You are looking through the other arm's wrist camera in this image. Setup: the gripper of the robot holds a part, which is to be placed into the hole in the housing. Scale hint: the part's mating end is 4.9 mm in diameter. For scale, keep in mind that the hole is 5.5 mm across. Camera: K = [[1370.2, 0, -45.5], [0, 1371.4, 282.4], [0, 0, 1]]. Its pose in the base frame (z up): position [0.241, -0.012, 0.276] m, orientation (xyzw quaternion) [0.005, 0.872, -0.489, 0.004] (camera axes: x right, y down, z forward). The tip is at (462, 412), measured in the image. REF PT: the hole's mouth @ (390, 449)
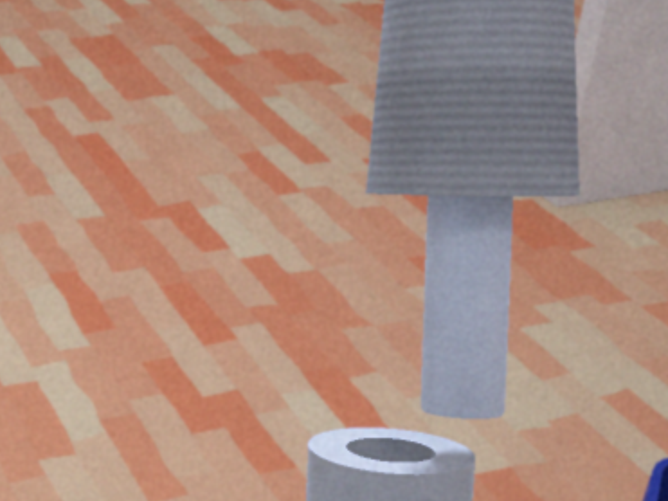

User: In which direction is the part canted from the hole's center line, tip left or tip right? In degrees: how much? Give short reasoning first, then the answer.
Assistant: Tip at (462, 412)
20 mm back along its center line: (473, 88)
If it were straight, that would be at (483, 88)
The difference has a component of 8.9 px left
At about 17.65 px/mm, that's 8.9 / 17.65 = 0.5 mm
Its rear end leans asin(0.5 / 20) = 1° that way, so its tip points right
Answer: right, 1 deg

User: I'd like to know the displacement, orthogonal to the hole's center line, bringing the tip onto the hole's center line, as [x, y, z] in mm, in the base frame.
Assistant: [3.9, -1.4, -0.5]

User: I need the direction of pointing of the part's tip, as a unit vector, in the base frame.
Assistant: [0.02, 0.45, -0.89]

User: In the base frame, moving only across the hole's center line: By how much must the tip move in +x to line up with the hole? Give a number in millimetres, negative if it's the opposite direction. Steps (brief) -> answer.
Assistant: Move right ≈ -4.1 mm, along [-0.94, 0.32, 0.11]
Move away from the camera ≈ 0.1 mm, along [-0.33, -0.87, -0.35]
x: -4.1 × -0.94 + 0.1 × -0.33 = 3.8 mm
Answer: +3.8

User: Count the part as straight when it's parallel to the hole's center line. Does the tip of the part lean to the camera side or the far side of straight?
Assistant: It leans to the camera side, by 5°.

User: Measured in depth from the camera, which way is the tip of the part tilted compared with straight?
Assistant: Toward the camera
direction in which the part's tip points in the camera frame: [0.00, 1.00, 0.08]
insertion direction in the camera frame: [0.00, 0.99, 0.17]
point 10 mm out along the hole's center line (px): (399, 295)
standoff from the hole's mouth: 2.9 mm
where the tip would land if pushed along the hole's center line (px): (459, 456)
